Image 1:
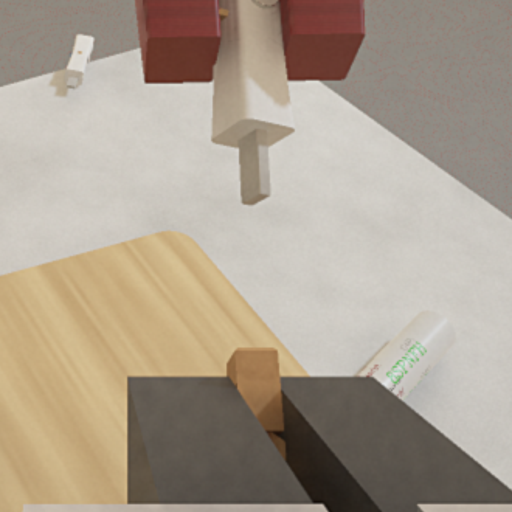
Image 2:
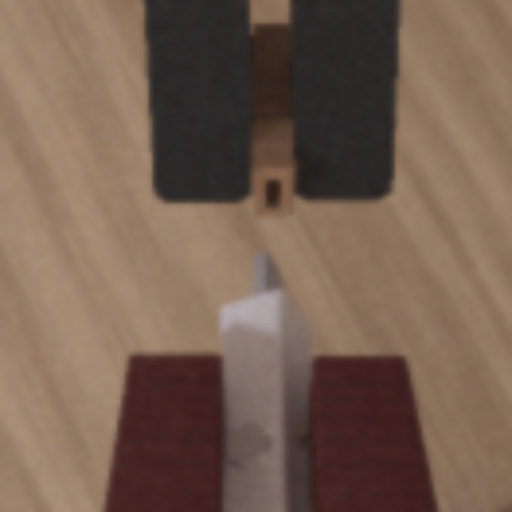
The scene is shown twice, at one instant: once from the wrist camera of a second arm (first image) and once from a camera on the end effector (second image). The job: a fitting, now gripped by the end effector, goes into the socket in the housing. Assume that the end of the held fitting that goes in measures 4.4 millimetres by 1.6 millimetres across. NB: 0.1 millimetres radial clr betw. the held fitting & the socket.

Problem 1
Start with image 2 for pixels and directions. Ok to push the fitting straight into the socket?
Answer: No. Twist the fitting 25 deg clockwise, as seen from its back end. Move the fitting 0.8 mm to the right and 6.0 mm further from the camera. Then guide it straight in.
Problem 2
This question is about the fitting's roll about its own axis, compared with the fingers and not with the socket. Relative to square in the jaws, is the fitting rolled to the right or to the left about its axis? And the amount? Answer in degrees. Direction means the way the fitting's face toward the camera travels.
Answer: Can't tell exactly from this view: somewhere between 47 deg left and 12 deg left. A closer look or another angle would help.
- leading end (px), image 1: (256, 199)
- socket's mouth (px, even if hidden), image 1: (251, 354)
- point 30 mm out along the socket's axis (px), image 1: (235, 130)
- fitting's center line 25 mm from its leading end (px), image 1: (246, 24)
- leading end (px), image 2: (268, 264)
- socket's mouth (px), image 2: (273, 195)
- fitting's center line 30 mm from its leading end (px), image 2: (266, 487)
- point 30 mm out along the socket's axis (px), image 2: (278, 381)
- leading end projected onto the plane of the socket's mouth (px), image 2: (265, 158)
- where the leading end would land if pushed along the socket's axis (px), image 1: (266, 343)
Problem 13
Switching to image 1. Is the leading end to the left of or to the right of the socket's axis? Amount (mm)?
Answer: right, 1.9 mm
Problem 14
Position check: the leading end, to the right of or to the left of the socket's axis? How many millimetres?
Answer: right, 1.9 mm
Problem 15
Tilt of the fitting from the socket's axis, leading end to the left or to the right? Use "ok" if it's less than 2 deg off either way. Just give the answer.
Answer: ok
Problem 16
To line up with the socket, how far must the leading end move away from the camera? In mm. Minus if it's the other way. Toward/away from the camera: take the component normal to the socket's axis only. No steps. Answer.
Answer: 5.7
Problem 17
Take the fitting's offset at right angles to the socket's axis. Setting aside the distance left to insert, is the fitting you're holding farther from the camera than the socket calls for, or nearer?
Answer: Nearer
